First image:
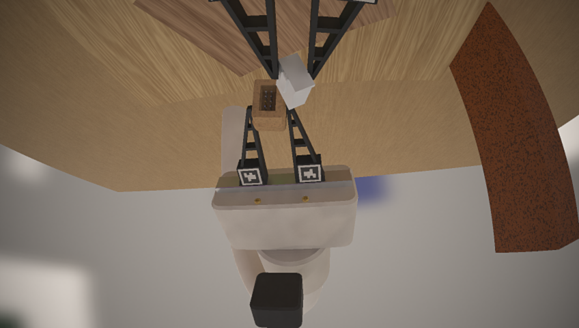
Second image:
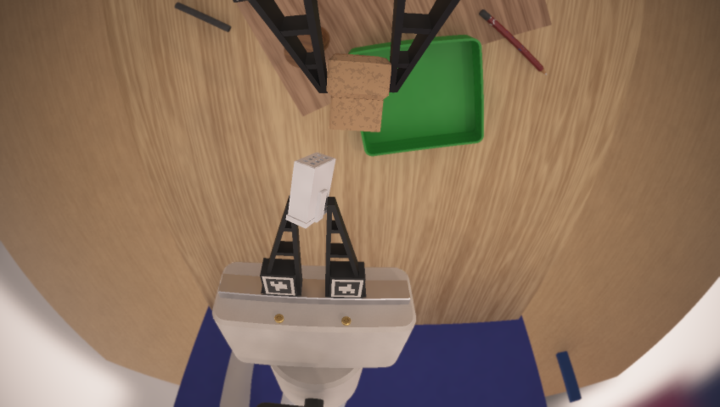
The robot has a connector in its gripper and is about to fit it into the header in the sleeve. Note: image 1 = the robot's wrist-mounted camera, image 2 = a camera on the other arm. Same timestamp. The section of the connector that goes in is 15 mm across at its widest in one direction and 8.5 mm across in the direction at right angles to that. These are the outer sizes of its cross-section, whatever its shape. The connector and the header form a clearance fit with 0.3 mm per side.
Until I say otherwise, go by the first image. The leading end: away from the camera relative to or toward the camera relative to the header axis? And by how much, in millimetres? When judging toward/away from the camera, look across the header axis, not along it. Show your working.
The first image: leading end at (290, 94), header at (267, 97)
The second image: leading end at (315, 159), header at (353, 122)
Let g be the gap along the axis, d the offset away from the first image's camera, and s the offset to the right in the first image
s ≈ 11.7 mm
In the first image it looks -0.9 mm out along the axis: 0.41 g + 0.91 d - 0.09 s = -0.9
In the second image it looks 14.1 mm out along the axis: 0.97 g - 0.23 d - 0.03 s = 14.1
Solving: g = 13.5 mm, d = -5.9 mm
Answer: Toward, 5.9 mm
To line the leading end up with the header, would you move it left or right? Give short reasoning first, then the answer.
Leading end at (290, 94), header at (267, 97)
Gap along the axis ≈ 13.4 mm
Pushed straight in, it lands at (290, 104)
Its miss has a component of 21.5 px right
Scale that way ≈ 1.83 px/mm
Offset = 21.5 / 1.83 = 11.7 mm
Answer: Left
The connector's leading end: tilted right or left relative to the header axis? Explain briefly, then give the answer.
Leading end at (290, 94)
20 mm back along its center line: (295, 75)
If it were straight, that would be at (289, 74)
The difference has a component of 5.8 px right
At about 2.37 px/mm, that's 5.8 / 2.37 = 2.4 mm
Its rear end leans asin(2.4 / 20) = 7° that way, so its leading end points left
Answer: Left
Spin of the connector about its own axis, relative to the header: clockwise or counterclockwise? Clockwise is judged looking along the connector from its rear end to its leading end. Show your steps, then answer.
Across its leading end, its midline runs from (282, 97) to (297, 91)
Matched to the header, that would run from (281, 93) to (298, 94)
So it's rolled about 28° counterclockwise
Answer: Counterclockwise
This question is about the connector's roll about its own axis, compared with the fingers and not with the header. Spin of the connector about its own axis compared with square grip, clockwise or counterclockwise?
Counterclockwise
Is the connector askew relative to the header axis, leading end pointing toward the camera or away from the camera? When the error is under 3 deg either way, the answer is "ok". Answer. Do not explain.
ok
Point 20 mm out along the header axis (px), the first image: (263, 81)
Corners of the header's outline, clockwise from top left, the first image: (260, 85), (276, 85), (275, 111), (258, 110)
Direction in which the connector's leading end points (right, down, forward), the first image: [-0.11, 0.13, 0.99]
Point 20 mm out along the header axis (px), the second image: (349, 173)
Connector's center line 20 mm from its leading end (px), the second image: (308, 207)
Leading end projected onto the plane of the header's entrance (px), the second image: (317, 123)
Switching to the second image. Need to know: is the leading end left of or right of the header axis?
Left
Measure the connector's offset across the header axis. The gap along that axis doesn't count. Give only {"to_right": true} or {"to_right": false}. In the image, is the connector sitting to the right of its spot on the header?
{"to_right": false}
